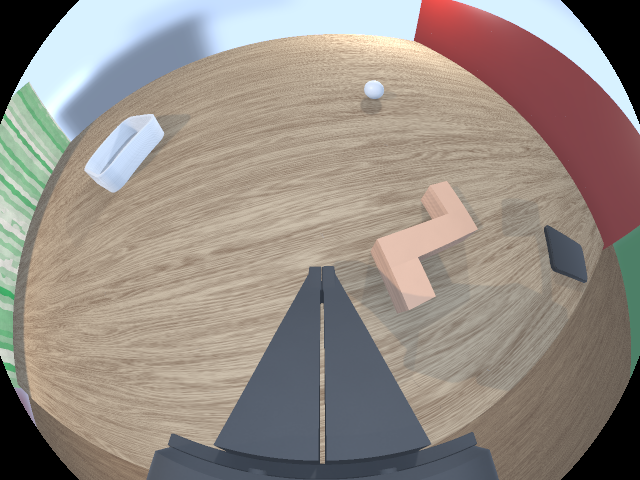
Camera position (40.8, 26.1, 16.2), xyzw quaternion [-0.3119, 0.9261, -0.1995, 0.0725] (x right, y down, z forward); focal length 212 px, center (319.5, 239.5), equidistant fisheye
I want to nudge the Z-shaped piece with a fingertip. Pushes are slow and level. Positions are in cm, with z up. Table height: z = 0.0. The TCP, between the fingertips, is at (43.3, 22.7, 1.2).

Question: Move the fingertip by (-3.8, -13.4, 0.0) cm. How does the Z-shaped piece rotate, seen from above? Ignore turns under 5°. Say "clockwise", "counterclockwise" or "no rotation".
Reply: clockwise
